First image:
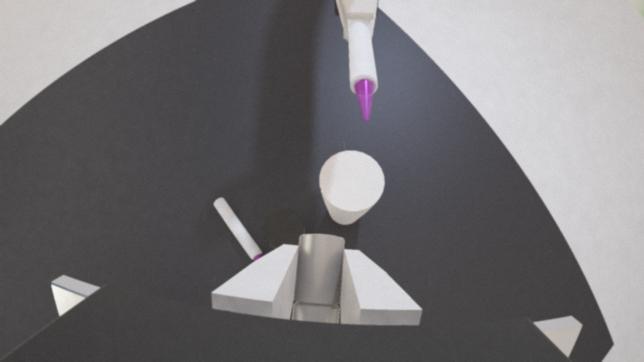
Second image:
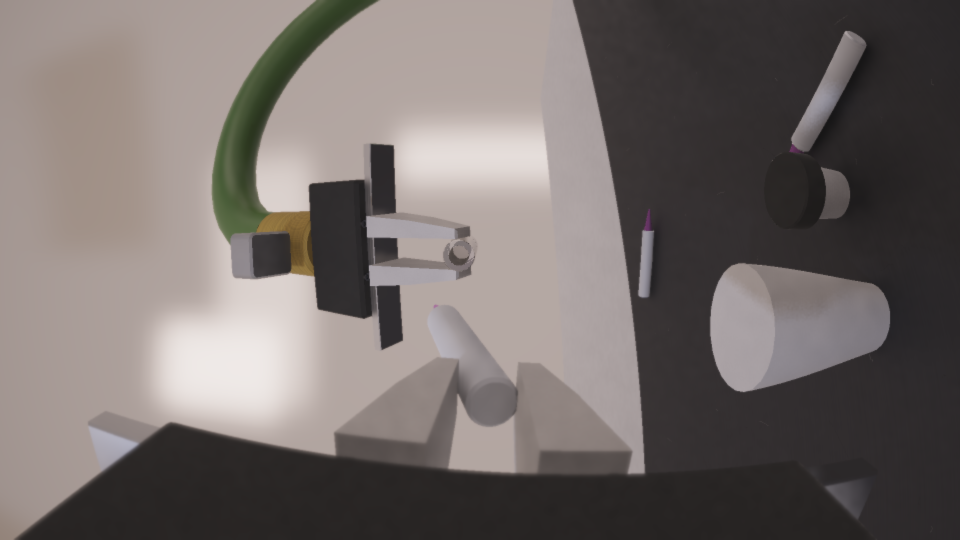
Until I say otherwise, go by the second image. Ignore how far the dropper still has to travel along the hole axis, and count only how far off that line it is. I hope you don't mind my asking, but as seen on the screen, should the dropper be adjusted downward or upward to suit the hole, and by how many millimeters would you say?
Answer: Upward, 15.6 mm
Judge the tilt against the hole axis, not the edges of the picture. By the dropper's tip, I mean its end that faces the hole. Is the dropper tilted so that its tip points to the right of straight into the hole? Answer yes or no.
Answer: no
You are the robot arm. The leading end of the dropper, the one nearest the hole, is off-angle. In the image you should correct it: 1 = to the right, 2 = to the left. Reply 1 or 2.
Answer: 1
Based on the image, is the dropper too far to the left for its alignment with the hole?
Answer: Yes
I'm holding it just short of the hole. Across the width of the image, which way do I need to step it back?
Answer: To the right.
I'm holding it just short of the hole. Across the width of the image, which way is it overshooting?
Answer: To the left.
